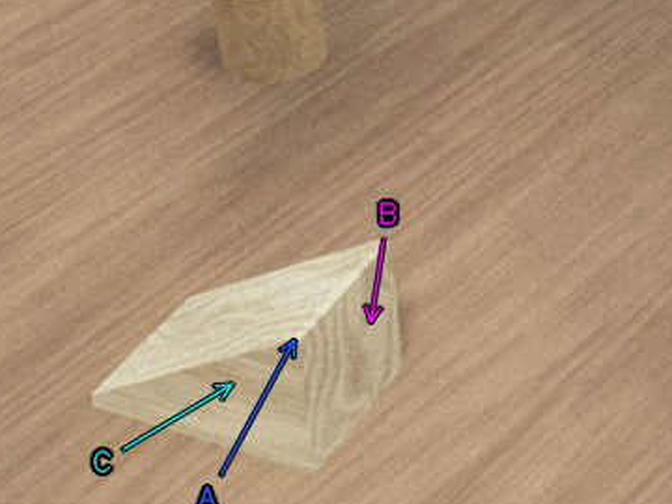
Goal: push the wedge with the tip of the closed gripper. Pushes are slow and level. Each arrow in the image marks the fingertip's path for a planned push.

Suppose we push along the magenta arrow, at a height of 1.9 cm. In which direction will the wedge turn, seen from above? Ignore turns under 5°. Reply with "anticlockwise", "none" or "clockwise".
clockwise
